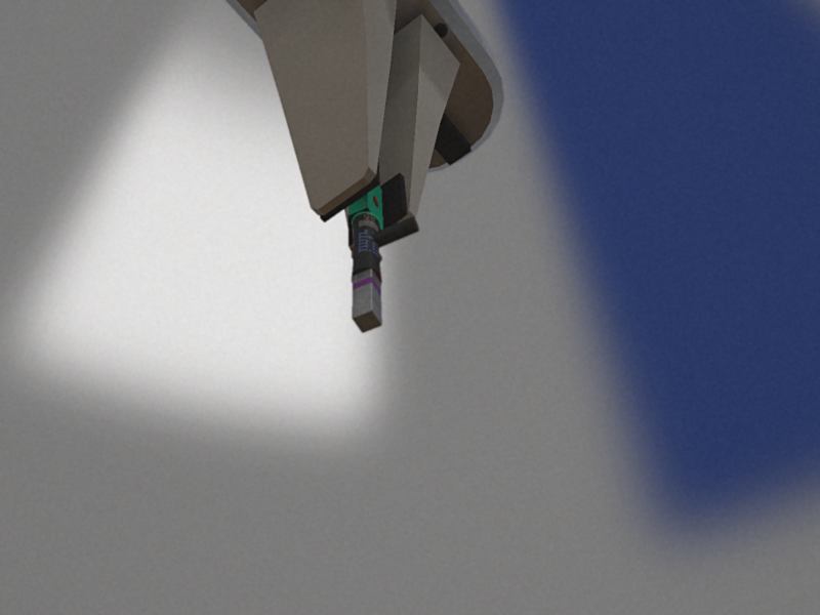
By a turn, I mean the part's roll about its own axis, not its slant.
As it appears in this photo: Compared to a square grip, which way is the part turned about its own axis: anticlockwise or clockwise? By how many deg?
12° clockwise
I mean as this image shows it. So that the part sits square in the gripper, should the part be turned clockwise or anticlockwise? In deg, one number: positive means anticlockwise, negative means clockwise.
12
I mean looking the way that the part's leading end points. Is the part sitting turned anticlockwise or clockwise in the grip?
anticlockwise
